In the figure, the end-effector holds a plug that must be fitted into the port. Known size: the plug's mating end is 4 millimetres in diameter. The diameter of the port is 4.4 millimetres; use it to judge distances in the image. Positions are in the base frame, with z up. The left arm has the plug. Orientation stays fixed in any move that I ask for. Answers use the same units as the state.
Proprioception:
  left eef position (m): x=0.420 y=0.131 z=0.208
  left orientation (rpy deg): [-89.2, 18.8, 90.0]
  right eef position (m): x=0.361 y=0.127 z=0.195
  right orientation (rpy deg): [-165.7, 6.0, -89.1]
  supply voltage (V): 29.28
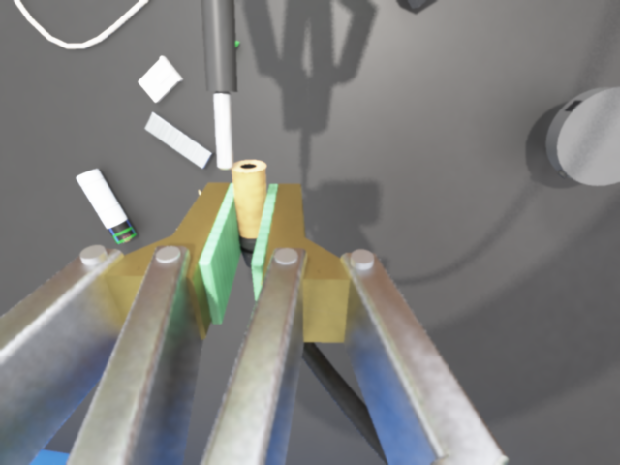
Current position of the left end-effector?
x=0.420 y=0.131 z=0.208
